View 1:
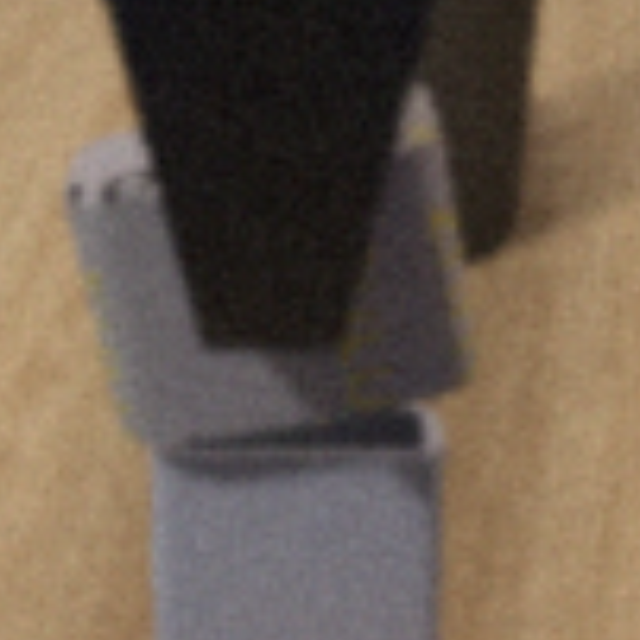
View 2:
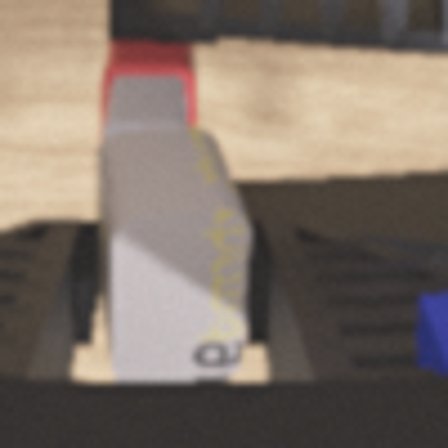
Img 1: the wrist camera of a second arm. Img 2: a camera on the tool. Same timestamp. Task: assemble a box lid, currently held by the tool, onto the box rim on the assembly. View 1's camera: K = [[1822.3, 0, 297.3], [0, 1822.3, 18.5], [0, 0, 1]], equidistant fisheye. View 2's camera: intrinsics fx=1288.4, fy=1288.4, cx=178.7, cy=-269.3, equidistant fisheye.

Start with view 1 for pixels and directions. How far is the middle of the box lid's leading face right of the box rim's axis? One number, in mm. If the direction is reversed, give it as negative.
0.1

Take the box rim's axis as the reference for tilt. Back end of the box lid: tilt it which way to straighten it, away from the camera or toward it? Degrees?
Away from the camera, 9.2°

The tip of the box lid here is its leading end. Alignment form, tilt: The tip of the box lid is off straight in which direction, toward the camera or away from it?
The tip is off straight by 9.2° away from the camera.

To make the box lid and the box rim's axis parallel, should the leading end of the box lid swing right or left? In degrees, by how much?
Left, 10.7°

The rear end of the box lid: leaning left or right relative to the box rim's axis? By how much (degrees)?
Left, 10.7°

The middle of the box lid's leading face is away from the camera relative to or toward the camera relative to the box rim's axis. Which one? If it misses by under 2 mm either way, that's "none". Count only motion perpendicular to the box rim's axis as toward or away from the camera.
none

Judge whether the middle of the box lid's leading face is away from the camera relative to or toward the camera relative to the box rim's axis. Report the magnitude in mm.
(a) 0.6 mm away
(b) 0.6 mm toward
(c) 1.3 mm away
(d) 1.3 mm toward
d
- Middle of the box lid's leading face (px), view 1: (298, 378)
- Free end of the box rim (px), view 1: (297, 429)
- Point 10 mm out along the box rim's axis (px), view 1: (297, 278)
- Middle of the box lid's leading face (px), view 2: (156, 214)
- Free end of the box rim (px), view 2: (145, 201)
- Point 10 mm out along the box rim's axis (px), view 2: (142, 238)
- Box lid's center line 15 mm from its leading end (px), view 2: (178, 298)
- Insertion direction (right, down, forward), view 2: [0.00, -0.03, 1.00]
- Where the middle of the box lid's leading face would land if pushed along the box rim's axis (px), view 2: (156, 200)
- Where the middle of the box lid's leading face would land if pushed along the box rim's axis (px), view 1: (298, 436)
